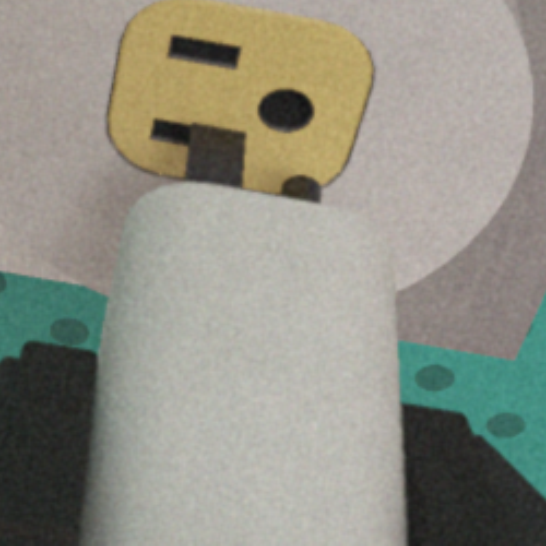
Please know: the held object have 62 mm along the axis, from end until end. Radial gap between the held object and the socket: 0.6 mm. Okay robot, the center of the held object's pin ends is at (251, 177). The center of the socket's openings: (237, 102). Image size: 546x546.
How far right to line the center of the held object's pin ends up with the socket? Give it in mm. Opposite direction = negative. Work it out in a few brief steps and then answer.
Leading end at (251, 177), socket at (237, 102)
Gap along the axis ≈ 7.1 mm
Pushed straight in, it lands at (253, 138)
Its miss has a component of 18.1 px right
Scale that way ≈ 8.41 px/mm
Offset = 18.1 / 8.41 = 2.2 mm
Final answer: -2.2
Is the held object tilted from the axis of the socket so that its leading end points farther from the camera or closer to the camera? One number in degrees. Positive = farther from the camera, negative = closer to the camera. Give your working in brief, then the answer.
If it were straight, the held object would be seen about 42° from end-on
It's seen about 43° from end-on
Its tail end leans 43 - 42 = 1° farther from the camera, so its leading end points closer to the camera
Final answer: -1
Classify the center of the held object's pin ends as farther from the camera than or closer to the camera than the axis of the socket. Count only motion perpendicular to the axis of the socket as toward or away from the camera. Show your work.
Leading end at (251, 177), socket at (237, 102)
Gap along the axis ≈ 7.1 mm
Pushed straight in, it lands at (253, 138)
Its miss has a component of 35.5 px farther from the camera
Scale that way ≈ 6.51 px/mm
Offset = 35.5 / 6.51 = 5.5 mm
Final answer: Farther
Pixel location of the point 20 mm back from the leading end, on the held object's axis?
(243, 307)
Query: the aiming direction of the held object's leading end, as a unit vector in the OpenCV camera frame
[0.09, -0.60, 0.80]
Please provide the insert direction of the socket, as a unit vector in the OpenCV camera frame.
[0.08, -0.58, 0.81]
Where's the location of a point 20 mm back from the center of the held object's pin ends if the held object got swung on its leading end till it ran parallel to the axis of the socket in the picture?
(245, 304)
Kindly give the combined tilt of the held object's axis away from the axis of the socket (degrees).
2
